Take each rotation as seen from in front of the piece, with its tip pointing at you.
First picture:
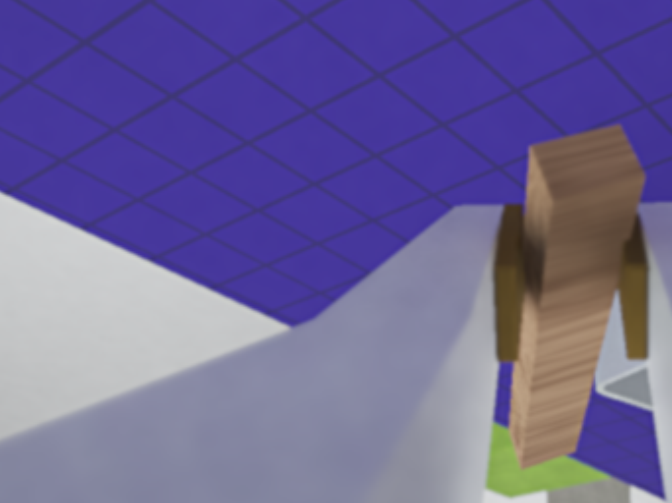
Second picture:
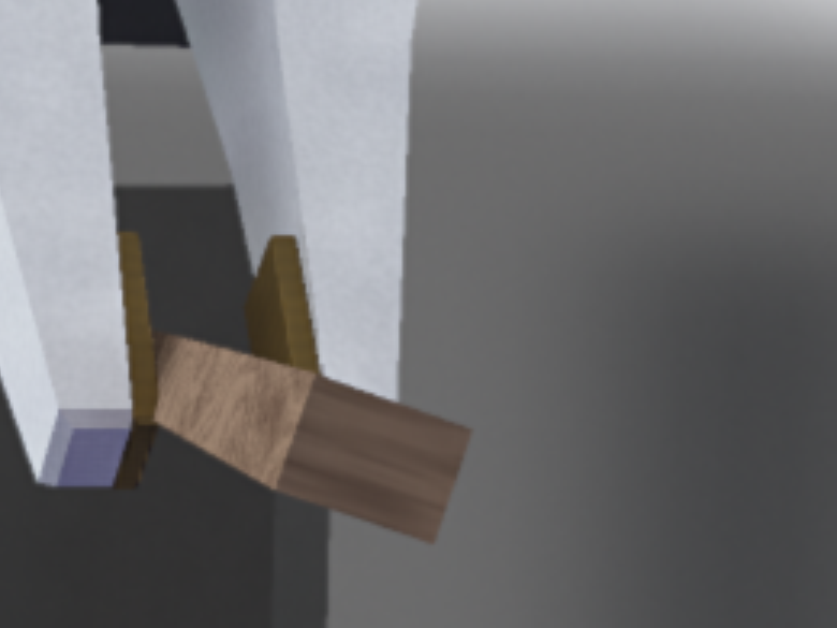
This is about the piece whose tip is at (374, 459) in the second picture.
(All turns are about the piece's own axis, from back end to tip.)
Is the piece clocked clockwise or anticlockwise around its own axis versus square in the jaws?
Clockwise

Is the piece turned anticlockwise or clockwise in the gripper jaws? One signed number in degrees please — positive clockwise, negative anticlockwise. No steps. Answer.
+19
